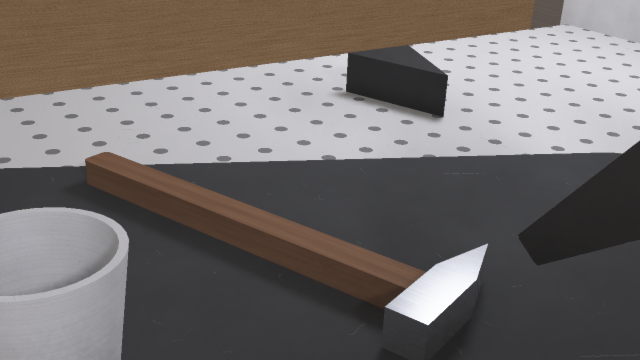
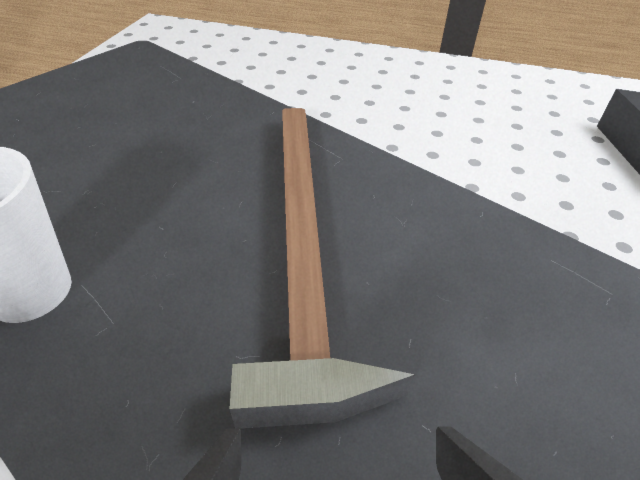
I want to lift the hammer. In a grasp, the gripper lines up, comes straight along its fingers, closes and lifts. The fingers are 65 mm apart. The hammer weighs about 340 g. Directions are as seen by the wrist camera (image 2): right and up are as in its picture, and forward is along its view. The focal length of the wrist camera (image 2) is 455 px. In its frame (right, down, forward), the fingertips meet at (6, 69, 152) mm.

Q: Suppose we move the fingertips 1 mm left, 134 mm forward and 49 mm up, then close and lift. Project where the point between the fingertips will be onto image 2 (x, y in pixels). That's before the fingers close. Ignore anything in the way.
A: (328, 272)

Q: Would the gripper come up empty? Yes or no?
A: No
